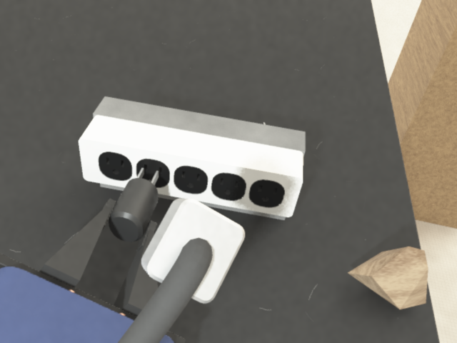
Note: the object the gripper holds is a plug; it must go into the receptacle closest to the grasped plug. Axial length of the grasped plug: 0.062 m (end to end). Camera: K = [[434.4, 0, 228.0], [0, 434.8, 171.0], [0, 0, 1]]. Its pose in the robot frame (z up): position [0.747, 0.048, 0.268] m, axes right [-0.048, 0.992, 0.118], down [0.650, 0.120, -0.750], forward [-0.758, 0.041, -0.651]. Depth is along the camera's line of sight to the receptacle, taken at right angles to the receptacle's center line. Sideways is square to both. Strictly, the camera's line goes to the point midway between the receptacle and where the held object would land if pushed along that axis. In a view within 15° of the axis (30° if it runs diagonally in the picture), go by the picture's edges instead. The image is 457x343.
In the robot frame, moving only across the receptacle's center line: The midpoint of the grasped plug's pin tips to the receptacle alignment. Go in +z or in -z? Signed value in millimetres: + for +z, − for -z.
1
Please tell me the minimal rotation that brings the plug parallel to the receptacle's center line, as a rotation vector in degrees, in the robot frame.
[0, 0, 3]
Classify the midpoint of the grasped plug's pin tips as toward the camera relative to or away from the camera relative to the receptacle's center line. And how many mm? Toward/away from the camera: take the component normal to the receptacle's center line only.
Away, 2 mm
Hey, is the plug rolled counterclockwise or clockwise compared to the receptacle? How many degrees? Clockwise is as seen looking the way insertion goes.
Counterclockwise, 1 deg
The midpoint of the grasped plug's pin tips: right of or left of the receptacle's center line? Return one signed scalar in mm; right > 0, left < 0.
-1
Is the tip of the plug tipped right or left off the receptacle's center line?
Right
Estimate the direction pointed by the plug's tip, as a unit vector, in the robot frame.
[-0.99, 0.13, 0.00]
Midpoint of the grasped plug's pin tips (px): [150, 176]
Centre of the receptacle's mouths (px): [152, 173]
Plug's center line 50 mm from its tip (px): [129, 218]
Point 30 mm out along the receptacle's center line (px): [142, 197]
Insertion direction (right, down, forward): [0.13, -0.64, 0.76]
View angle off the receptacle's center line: 44 deg
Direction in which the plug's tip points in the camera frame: [0.18, -0.63, 0.76]
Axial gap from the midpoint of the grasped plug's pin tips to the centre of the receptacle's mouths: 3 mm
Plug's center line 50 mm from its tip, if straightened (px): [132, 218]
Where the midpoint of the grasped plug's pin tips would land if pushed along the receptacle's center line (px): [151, 174]
